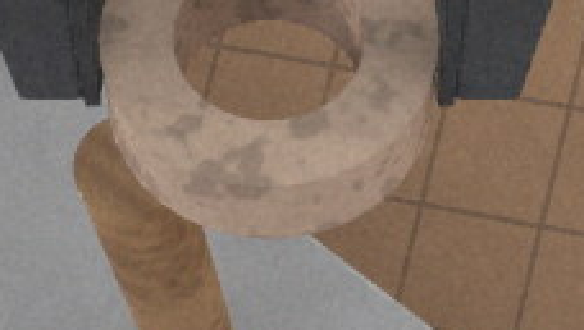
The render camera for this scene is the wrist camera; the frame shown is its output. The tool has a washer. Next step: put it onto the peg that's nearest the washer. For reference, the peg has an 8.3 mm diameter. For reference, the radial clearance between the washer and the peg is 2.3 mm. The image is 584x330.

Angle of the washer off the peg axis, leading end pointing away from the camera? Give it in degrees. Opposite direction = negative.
-5

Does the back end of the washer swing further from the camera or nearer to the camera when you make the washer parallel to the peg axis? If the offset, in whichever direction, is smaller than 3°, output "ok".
nearer

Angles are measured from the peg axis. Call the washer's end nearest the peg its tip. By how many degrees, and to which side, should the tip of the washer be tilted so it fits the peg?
6° to the right

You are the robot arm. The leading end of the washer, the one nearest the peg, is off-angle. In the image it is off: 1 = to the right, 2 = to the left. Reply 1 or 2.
2

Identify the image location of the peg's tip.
(127, 164)

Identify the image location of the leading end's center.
(270, 98)

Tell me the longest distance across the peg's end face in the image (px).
110 px

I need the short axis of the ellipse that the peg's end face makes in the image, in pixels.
101 px

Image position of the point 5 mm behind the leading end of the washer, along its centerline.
(269, 54)

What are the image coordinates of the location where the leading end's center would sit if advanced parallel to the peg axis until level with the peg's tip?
(280, 150)
